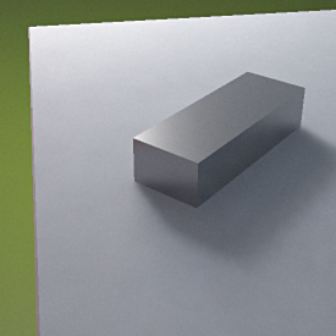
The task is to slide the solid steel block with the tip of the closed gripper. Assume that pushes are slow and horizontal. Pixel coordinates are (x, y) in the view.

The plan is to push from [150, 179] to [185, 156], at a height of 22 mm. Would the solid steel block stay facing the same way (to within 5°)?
Yes.
